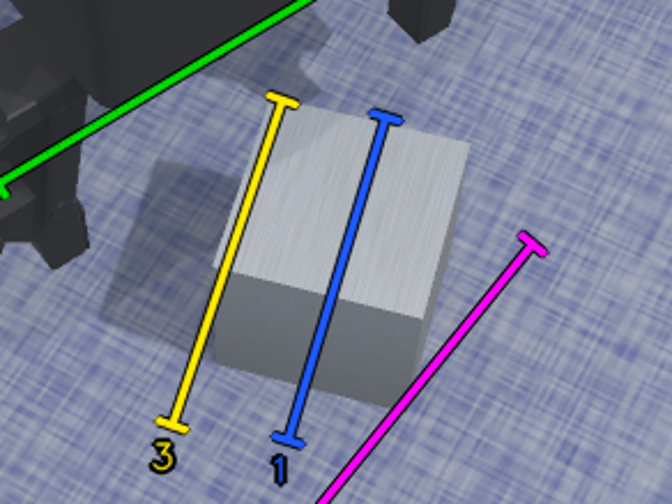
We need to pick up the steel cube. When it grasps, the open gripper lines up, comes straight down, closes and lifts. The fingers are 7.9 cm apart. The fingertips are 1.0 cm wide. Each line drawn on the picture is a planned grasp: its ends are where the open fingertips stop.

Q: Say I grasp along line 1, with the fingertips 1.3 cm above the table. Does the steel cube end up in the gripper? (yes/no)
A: yes
